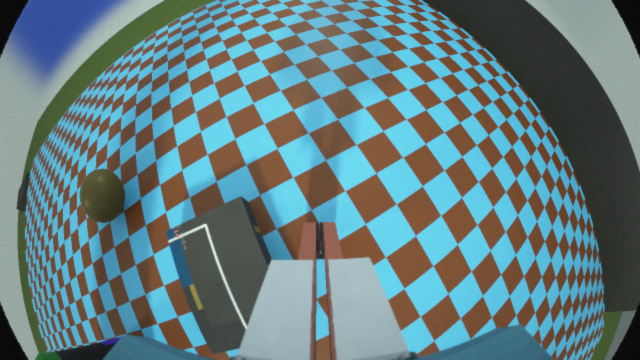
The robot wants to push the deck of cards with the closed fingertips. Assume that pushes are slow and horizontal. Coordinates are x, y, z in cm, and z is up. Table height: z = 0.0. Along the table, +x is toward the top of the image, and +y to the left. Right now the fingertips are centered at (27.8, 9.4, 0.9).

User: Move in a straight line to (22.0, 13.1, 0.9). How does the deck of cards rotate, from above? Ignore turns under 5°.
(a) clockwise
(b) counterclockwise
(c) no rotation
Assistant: a

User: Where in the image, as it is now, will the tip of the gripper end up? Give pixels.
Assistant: (263, 313)

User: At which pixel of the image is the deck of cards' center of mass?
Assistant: (227, 279)

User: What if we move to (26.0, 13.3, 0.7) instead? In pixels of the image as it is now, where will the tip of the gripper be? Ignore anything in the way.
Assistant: (261, 256)

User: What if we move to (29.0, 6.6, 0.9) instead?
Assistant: (361, 211)

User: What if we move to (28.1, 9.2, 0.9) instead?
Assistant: (323, 225)

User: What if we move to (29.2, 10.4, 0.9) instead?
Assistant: (304, 209)

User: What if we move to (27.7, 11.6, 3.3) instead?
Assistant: (278, 226)
